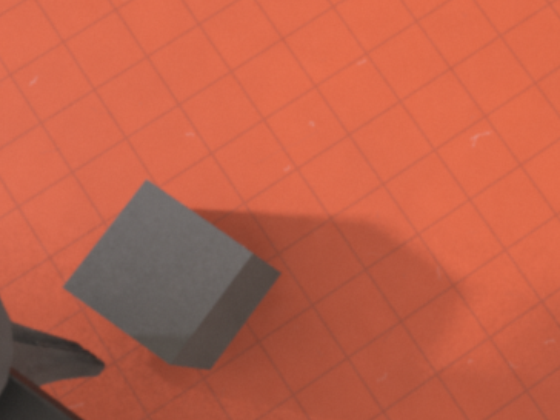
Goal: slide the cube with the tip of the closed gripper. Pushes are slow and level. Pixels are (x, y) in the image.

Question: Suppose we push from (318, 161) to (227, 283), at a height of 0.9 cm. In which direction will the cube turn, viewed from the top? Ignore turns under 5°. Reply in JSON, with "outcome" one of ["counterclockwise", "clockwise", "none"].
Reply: {"outcome": "clockwise"}
